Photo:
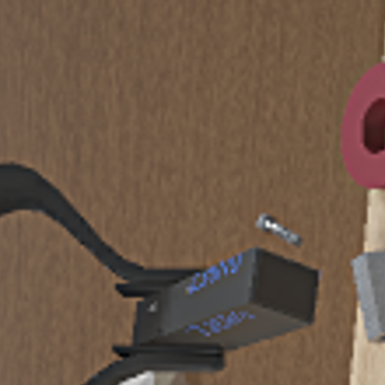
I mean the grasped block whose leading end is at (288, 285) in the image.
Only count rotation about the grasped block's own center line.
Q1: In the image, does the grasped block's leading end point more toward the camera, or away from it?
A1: toward
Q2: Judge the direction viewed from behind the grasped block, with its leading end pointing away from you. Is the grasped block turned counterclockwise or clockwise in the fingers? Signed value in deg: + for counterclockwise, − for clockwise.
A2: +7
